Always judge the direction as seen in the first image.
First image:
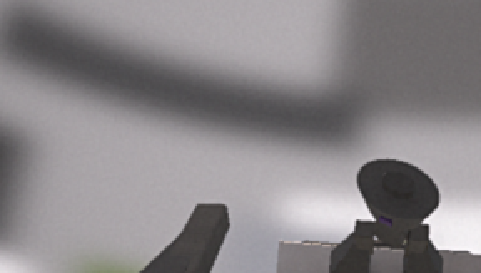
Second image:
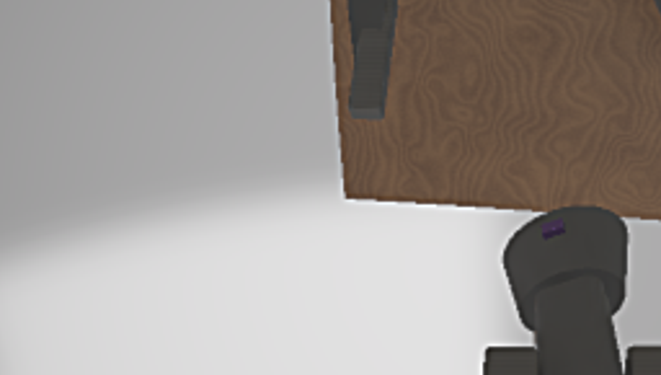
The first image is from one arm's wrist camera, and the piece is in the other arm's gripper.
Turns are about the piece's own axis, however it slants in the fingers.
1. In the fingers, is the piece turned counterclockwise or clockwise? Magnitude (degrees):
Clockwise, 20°

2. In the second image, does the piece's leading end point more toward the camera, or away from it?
Away

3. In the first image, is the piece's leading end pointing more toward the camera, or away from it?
Toward
